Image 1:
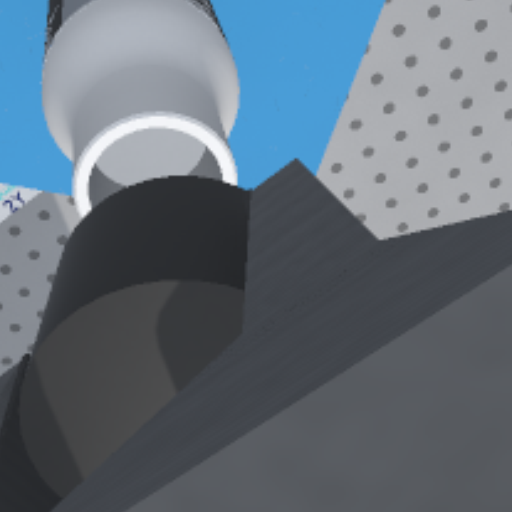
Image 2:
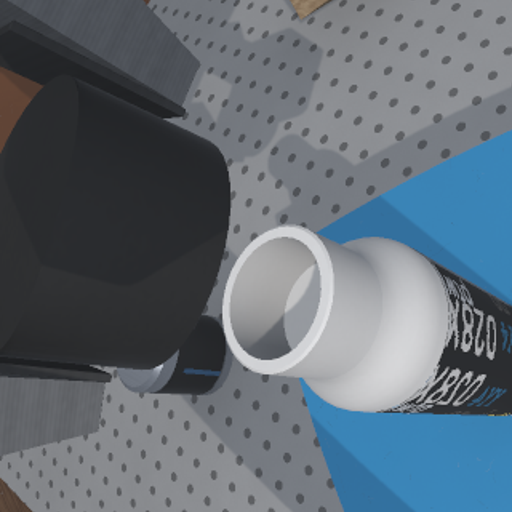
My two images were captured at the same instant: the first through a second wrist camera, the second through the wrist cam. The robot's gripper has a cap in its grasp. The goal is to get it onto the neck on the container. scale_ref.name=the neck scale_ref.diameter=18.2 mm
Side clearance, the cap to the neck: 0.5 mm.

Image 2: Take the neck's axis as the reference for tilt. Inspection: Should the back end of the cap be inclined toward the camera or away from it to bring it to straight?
The back end should be inclined 9.8° toward the camera.
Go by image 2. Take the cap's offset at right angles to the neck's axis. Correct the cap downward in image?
Yes
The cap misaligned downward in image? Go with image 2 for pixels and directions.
No
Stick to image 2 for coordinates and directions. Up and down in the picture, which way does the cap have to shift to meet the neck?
Down
